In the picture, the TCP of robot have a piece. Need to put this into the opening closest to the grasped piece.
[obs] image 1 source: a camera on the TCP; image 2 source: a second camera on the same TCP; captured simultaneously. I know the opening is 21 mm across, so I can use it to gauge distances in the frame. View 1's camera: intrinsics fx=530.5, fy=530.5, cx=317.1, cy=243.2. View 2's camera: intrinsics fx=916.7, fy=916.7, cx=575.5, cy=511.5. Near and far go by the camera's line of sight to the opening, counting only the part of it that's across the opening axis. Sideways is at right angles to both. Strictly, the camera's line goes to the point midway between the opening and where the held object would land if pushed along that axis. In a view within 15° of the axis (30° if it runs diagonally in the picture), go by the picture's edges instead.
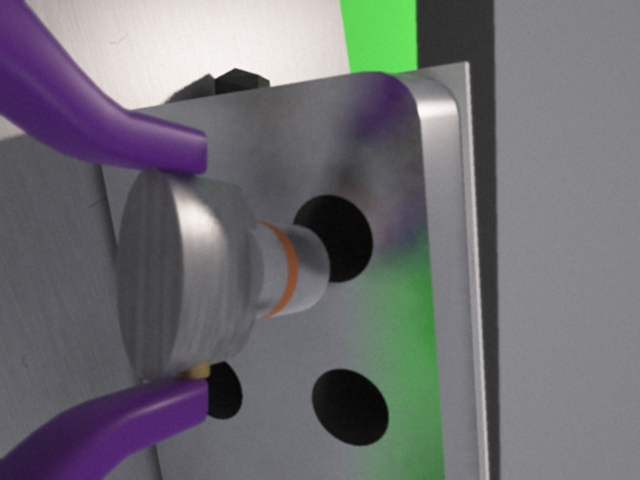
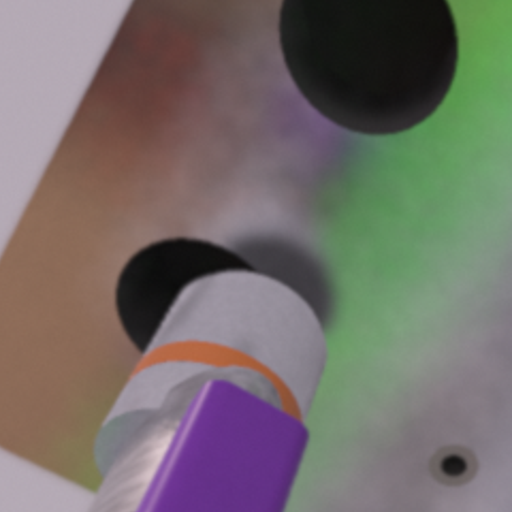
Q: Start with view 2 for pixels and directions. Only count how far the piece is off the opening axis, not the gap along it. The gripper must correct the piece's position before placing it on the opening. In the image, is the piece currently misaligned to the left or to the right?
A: To the right
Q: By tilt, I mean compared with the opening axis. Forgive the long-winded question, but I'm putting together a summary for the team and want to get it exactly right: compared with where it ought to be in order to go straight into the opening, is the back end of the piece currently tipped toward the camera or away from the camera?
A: Away
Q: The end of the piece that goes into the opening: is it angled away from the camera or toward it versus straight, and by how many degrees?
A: Toward the camera, 15°
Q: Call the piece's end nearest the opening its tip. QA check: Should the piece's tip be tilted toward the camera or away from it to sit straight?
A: The tip should be tilted 15° away from the camera.
